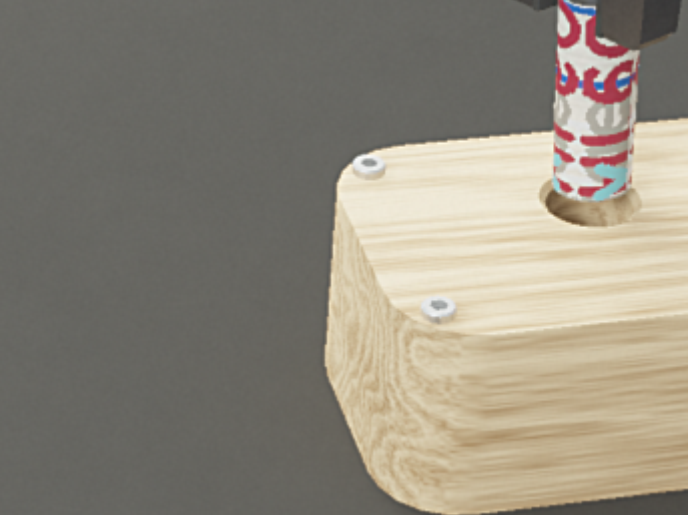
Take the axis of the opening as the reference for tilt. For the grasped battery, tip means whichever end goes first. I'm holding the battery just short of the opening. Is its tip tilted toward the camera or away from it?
Toward the camera.

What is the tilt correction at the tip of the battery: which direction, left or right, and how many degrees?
Left, 5°

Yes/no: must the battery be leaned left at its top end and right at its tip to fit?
no

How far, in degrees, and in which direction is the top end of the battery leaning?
5° to the left

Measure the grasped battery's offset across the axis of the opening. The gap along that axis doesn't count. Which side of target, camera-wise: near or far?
Far.

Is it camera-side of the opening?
No.
